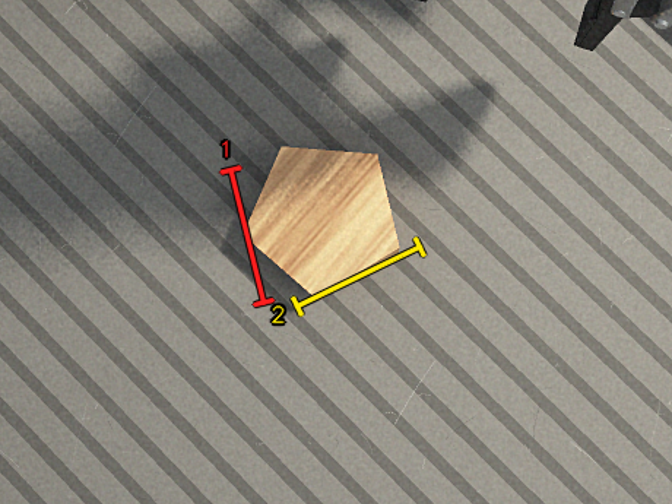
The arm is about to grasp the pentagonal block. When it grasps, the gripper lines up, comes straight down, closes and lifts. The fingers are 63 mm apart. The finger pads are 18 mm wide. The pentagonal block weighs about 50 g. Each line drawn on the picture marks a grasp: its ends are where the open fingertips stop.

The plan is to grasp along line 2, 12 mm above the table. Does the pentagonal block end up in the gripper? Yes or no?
Yes
